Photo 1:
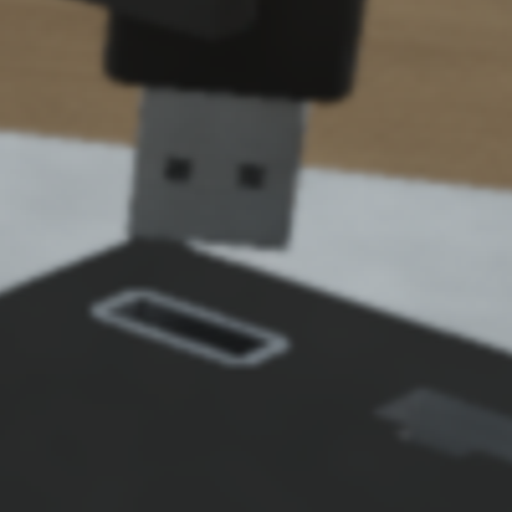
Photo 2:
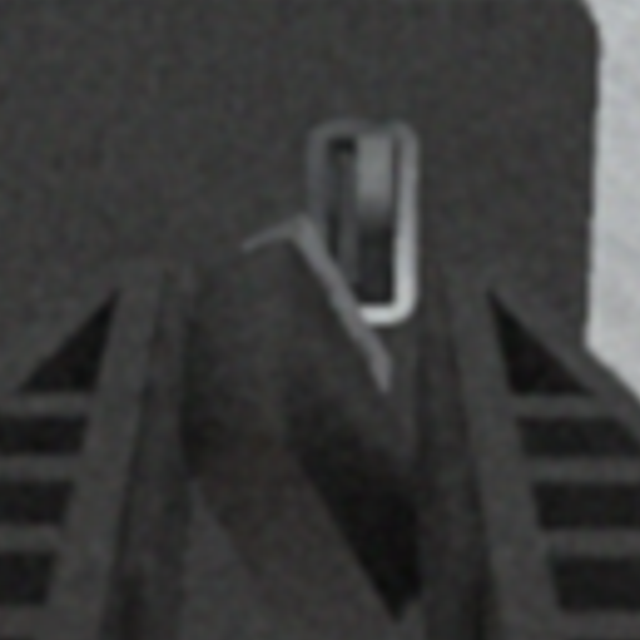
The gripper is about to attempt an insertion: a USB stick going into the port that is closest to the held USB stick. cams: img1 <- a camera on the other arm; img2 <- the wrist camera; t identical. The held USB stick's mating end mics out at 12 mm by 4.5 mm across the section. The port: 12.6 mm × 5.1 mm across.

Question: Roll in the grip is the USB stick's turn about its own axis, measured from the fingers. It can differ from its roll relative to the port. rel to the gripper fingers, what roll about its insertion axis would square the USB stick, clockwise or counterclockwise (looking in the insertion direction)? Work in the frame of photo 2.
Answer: clockwise
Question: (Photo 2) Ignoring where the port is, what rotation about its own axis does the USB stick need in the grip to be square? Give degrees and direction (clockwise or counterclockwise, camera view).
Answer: 29° clockwise
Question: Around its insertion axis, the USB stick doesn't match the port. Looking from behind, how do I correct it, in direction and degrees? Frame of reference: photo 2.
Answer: Clockwise by 29°
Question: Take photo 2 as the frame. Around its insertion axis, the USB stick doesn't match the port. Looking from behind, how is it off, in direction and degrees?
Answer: Counter-clockwise by 29°
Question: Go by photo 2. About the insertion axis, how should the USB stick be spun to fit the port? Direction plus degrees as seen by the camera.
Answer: CW 29°
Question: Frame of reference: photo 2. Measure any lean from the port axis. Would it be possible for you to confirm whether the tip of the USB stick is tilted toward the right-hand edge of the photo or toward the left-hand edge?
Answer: It is tilted toward the right-hand edge.
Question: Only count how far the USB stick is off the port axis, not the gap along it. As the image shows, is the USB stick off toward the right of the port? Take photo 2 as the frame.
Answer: No
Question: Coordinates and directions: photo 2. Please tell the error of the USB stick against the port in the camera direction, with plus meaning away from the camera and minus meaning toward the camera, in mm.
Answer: +2.3 mm
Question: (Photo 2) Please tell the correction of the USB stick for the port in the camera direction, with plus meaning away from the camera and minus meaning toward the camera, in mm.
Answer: -2.3 mm
